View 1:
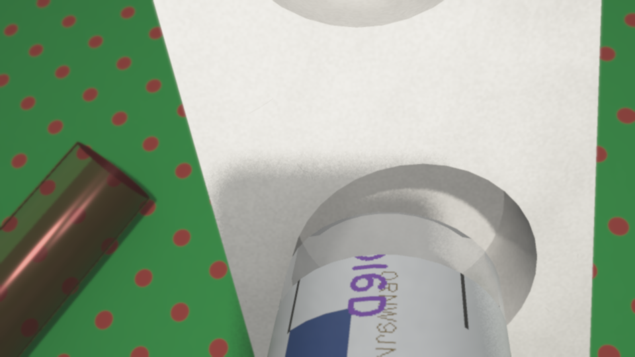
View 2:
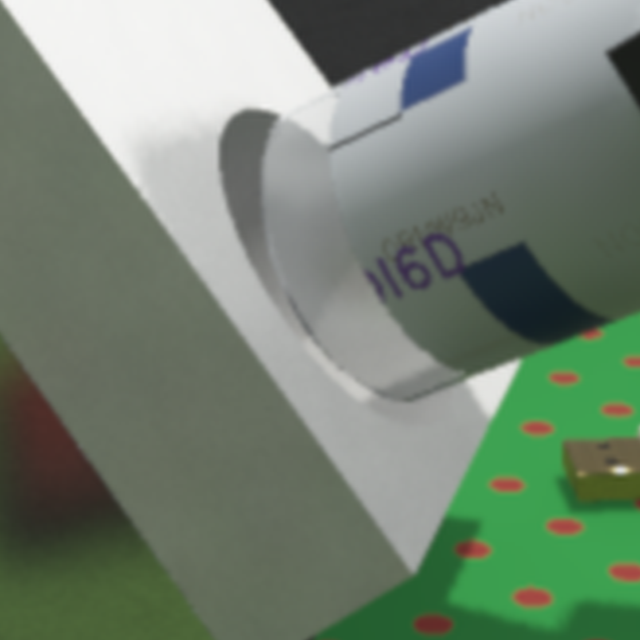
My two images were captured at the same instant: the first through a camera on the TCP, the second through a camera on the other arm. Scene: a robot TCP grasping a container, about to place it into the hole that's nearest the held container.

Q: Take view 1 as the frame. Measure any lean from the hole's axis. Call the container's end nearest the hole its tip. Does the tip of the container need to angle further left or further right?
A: Further left
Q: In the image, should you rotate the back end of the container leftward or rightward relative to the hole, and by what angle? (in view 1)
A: Rightward, 9°
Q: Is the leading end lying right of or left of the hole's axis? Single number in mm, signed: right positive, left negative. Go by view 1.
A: -5
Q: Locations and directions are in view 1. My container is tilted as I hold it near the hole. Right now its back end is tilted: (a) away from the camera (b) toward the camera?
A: a
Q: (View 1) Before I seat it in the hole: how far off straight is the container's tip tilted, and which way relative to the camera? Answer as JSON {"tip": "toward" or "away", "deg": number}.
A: {"tip": "toward", "deg": 7}
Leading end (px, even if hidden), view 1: (391,286)
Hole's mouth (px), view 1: (413,273)
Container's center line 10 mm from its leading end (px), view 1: (389,328)
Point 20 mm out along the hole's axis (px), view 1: (430,345)
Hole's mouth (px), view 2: (339,260)
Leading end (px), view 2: (349,254)
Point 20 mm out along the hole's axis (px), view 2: (459,179)
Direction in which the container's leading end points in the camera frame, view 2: [-0.77, 0.45, 0.46]
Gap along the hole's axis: 4 mm
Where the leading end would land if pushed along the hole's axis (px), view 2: (326,269)
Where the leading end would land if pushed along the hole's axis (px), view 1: (389,274)
